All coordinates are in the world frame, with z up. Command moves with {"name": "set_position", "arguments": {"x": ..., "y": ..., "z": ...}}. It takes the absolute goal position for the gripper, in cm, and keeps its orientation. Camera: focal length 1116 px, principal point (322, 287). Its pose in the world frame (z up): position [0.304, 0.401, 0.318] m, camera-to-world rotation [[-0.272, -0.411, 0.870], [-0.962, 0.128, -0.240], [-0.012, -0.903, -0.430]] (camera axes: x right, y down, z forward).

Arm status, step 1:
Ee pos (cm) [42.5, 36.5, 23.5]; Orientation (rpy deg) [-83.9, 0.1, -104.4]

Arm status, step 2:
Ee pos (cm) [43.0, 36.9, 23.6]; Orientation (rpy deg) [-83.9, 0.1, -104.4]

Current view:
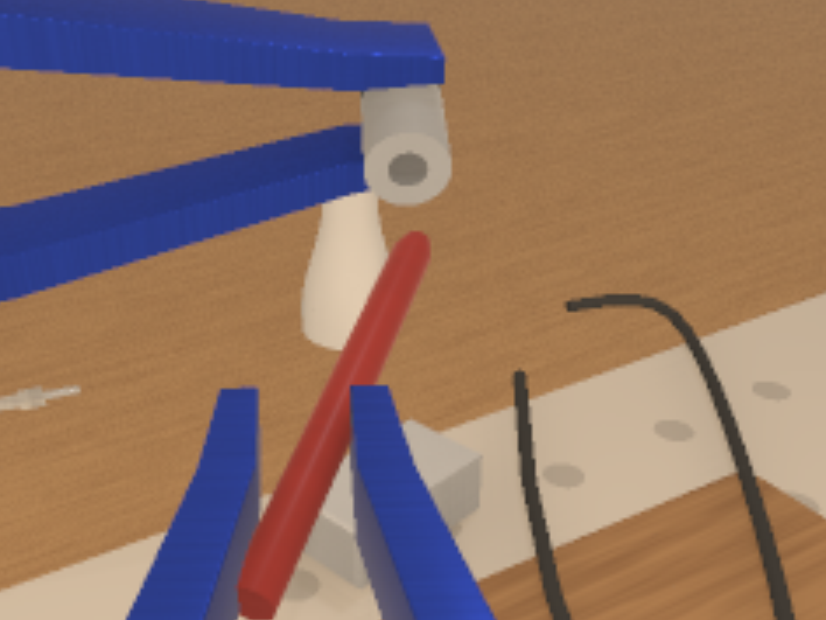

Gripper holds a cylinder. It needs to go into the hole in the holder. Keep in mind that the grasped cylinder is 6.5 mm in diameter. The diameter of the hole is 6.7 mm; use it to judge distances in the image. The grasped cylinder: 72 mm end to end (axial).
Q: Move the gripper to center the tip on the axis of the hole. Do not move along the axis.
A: {"name": "set_position", "arguments": {"x": 42.9, "y": 37.1, "z": 24.3}}
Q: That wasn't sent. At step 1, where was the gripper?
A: [42.5, 36.5, 23.5]
